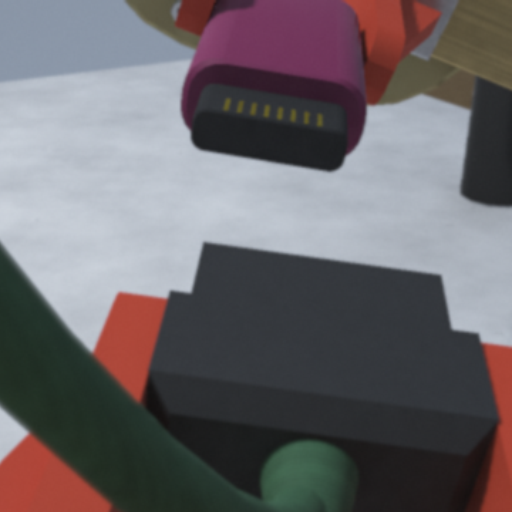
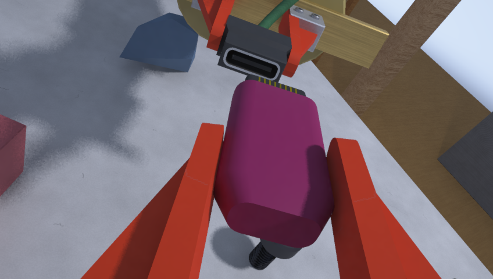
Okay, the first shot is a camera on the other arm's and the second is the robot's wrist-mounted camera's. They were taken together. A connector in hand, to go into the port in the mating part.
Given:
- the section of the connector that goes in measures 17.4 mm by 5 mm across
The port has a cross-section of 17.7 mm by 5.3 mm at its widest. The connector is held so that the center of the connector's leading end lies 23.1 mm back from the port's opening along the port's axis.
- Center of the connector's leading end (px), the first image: [268, 141]
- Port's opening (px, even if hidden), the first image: [314, 298]
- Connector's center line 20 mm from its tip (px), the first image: [277, 80]
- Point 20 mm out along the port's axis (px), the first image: [316, 202]
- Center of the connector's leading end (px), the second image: [274, 89]
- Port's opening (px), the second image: [251, 64]
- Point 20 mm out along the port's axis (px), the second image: [248, 92]
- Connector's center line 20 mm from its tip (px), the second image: [274, 129]
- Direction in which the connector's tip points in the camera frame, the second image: [0.07, -0.58, 0.81]
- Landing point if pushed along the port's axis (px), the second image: [274, 57]
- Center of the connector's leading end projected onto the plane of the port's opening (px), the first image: [254, 242]

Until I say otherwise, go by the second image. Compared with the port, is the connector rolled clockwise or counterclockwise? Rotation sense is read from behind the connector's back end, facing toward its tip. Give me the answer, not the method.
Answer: Counterclockwise

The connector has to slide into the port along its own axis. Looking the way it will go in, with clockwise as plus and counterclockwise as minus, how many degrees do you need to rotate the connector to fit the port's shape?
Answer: +2°

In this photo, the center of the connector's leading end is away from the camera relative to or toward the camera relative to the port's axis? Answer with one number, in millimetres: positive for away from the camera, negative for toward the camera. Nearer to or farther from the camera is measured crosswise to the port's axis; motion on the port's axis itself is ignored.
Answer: -3

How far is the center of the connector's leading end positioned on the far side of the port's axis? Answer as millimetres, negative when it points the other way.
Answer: -3

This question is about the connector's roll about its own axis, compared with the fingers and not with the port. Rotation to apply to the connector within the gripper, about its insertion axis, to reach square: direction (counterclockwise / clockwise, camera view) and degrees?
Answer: counterclockwise, 12°

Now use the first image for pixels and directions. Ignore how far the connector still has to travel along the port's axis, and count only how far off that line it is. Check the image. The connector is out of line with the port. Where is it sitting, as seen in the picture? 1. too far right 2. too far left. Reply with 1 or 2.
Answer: 2
